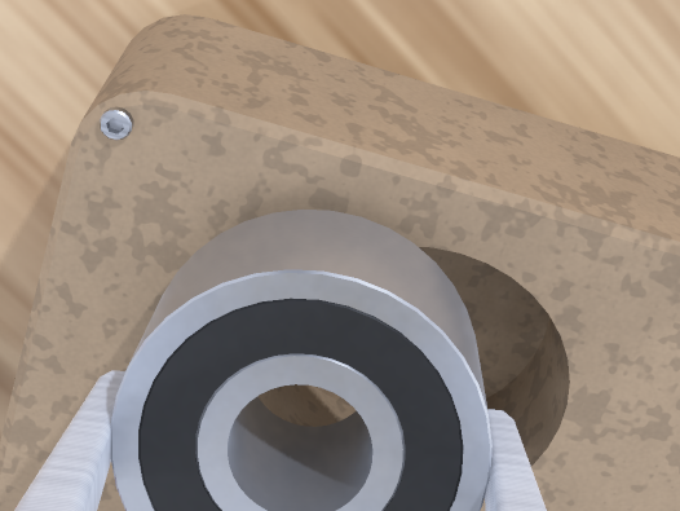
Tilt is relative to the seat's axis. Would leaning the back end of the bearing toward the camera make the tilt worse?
Yes

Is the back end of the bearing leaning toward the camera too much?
Yes

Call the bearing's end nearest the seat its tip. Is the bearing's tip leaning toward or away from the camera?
It's leaning away from the camera.

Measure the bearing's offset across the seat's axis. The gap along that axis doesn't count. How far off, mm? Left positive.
13.6 mm

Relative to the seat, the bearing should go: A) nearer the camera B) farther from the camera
B

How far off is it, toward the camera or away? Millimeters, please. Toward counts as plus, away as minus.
+7.4 mm

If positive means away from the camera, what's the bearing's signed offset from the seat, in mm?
-7.4 mm
